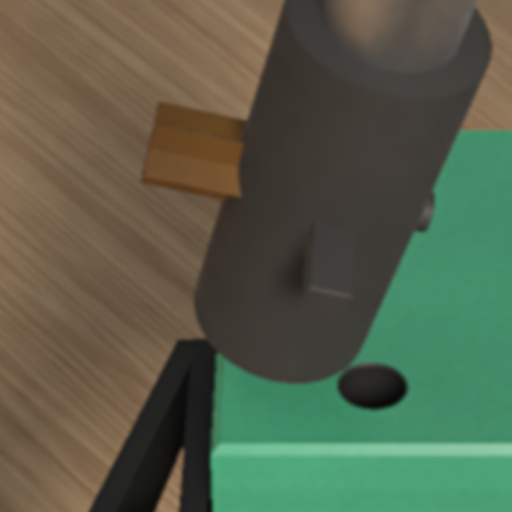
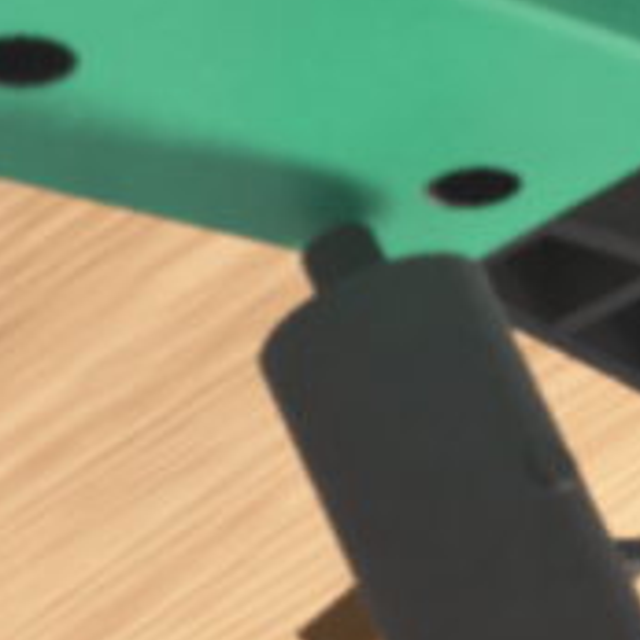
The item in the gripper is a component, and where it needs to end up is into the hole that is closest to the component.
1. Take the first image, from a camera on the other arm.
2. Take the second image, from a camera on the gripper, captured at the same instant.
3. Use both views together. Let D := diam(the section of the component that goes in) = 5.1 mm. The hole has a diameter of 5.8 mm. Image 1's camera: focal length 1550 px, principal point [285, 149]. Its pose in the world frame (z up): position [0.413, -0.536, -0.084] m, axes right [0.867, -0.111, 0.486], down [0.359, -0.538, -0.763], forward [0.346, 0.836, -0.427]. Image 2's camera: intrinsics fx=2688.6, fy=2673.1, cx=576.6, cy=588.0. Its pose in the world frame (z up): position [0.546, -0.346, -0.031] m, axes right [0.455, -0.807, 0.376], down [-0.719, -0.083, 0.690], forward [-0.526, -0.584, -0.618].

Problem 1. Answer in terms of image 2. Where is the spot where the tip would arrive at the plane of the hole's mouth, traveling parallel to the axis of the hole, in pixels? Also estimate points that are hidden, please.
[335, 231]
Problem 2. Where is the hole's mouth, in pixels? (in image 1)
[372, 385]
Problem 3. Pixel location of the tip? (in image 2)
[336, 245]
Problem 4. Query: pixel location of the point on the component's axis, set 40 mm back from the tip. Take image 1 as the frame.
[393, 13]
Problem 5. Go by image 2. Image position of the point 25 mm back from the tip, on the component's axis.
[495, 585]
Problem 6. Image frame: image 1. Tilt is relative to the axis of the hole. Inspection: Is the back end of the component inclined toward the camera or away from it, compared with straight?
The back end is inclined 12.0° toward the camera.
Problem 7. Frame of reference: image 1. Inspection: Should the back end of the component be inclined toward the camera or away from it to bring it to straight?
The back end should be inclined 12.0° away from the camera.
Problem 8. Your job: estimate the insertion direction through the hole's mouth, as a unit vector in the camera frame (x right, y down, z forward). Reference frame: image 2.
[-0.11, -0.95, 0.28]
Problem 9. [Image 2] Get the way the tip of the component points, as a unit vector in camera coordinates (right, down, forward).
[-0.41, -0.86, 0.29]
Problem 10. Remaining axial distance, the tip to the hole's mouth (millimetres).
0.9 mm
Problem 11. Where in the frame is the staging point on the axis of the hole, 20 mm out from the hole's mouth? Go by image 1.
[380, 195]
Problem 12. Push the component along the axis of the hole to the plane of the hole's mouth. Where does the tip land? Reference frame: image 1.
[266, 358]
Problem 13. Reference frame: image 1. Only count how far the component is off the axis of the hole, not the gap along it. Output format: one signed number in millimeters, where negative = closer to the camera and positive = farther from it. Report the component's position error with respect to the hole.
3.4
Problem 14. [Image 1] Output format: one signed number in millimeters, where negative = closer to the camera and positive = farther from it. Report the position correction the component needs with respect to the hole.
-3.4
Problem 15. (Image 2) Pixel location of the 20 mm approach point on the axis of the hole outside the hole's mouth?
[505, 492]
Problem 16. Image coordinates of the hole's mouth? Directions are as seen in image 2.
[473, 188]
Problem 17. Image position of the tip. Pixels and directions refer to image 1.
[266, 350]
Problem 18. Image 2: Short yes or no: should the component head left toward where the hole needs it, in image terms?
No
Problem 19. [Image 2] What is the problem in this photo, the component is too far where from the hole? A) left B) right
A
